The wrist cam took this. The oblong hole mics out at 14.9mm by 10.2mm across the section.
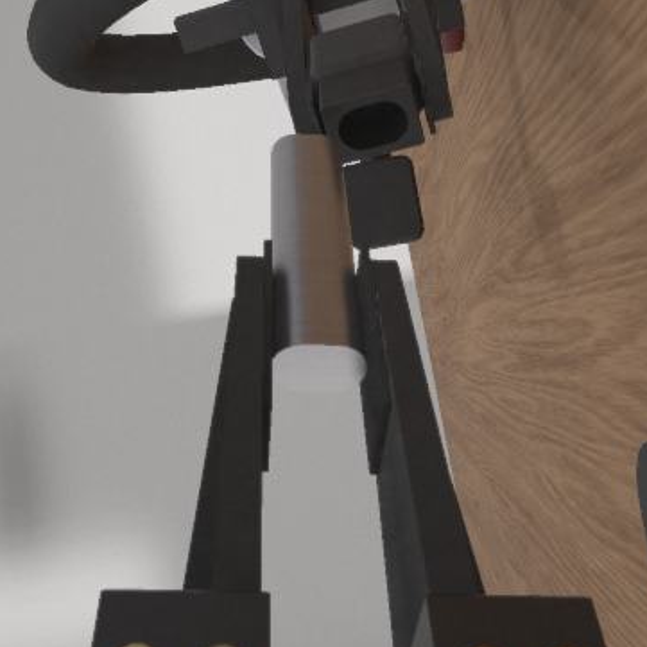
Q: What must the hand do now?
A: Swing the grasped piece's tail end 3° toward the viewer, pivoting on its tip. Roll it 20° anticlockwise, as seen from its tail end. Move the grasped piece 14.5 mm to the right and 1.8 mm toward the viewer. Then guide it straight in.

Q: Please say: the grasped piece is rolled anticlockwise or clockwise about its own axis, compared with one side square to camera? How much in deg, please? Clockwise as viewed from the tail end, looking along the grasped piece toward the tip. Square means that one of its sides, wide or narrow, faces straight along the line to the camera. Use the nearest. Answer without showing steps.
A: 7° clockwise
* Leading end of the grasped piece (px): (305, 155)
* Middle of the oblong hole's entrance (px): (373, 126)
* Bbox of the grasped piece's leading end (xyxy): [271, 133, 341, 175]
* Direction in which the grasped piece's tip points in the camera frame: [-0.01, -0.62, 0.78]
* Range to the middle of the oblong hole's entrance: 18.4 cm
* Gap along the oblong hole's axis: 6.3 mm
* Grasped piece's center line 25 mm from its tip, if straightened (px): (307, 222)
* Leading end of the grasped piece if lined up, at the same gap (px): (375, 140)
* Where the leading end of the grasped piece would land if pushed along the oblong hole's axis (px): (305, 140)
